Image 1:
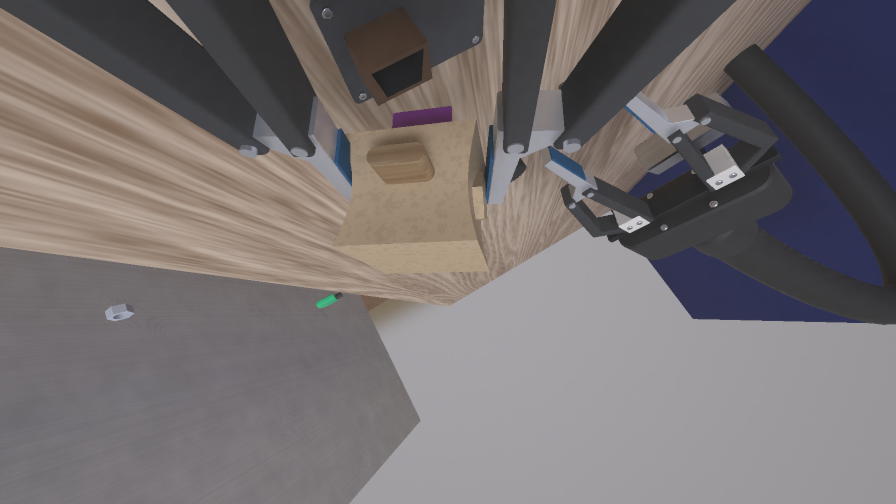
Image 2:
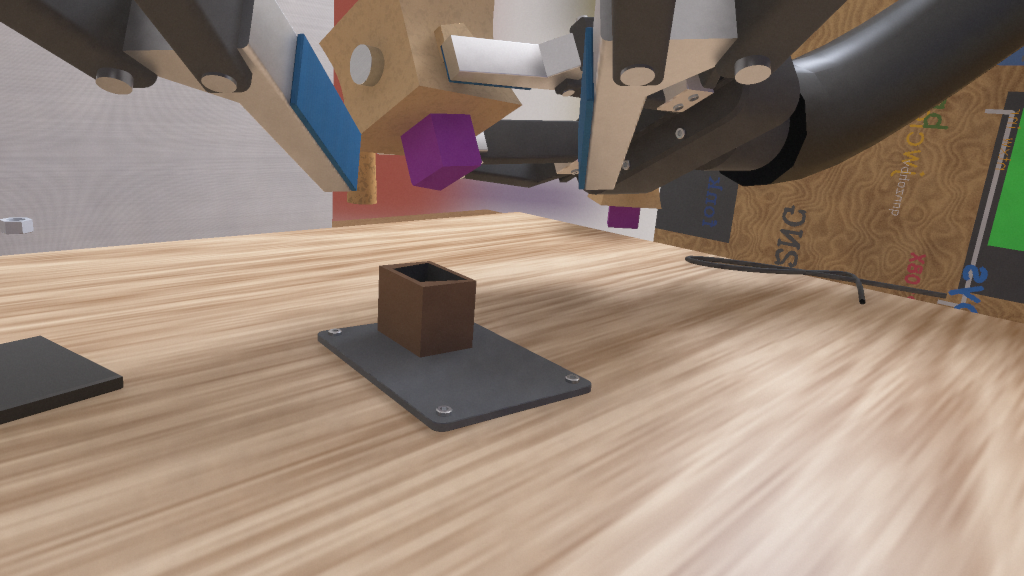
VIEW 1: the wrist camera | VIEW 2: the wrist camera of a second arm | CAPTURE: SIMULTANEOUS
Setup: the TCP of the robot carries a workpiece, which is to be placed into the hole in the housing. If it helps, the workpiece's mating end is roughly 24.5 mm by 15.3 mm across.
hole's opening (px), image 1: x=401, y=75
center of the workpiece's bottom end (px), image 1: x=427, y=120
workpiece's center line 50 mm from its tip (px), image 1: x=422, y=233
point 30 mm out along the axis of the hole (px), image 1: x=431, y=122
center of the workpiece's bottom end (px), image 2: x=444, y=177
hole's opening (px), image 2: x=426, y=272
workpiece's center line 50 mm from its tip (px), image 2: x=413, y=48
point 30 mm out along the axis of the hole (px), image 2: x=430, y=187
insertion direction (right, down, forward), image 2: [-0.08, 0.96, 0.26]
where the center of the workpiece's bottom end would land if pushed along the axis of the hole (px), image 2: x=439, y=269
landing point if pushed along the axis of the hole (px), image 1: x=392, y=66
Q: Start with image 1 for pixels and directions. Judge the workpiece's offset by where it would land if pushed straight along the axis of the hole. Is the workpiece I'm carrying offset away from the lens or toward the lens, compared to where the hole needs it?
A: It's offset toward the lens.
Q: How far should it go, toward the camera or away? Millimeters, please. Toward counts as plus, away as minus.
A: -8 mm
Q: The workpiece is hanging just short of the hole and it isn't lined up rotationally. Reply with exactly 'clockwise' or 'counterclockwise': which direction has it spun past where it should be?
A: counterclockwise
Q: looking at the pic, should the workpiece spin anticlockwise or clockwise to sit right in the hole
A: clockwise
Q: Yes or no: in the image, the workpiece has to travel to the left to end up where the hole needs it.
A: No
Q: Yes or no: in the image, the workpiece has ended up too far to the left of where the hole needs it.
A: Yes
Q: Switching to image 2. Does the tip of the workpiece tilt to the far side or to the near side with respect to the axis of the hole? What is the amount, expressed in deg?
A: near side, 26°
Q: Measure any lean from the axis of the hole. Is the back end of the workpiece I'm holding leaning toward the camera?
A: No.
